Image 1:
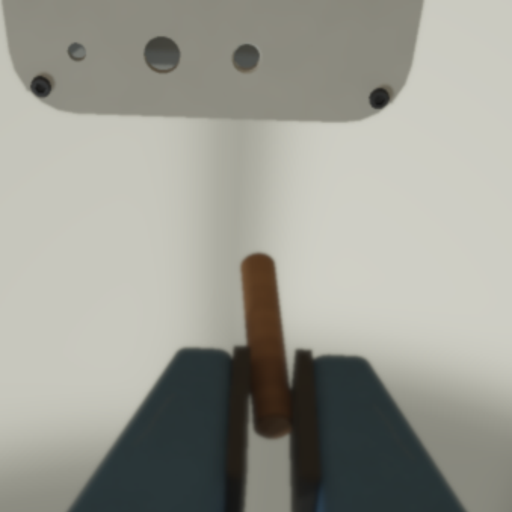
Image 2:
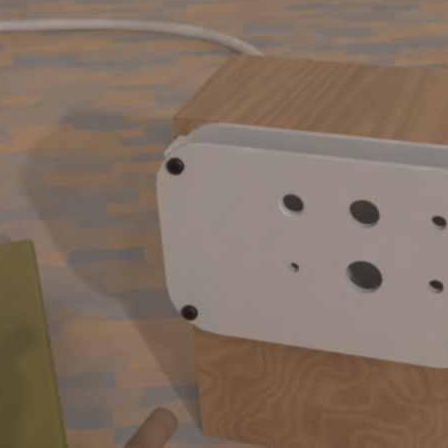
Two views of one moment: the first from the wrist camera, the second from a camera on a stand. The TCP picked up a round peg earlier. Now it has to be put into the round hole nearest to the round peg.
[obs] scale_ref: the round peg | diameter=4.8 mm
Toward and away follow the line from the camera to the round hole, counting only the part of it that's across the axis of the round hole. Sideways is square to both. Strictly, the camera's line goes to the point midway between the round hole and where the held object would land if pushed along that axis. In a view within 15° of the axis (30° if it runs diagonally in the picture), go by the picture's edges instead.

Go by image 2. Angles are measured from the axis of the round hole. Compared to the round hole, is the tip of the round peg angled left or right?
Right.

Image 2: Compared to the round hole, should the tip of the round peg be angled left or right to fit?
Left.

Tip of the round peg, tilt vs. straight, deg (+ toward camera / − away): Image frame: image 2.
-5°

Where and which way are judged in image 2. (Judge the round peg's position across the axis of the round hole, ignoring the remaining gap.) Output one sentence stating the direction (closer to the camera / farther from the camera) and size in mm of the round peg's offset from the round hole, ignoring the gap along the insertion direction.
The round peg is 0.8 mm farther from the camera.

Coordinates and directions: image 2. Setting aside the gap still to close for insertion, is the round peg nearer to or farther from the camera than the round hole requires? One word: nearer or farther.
farther
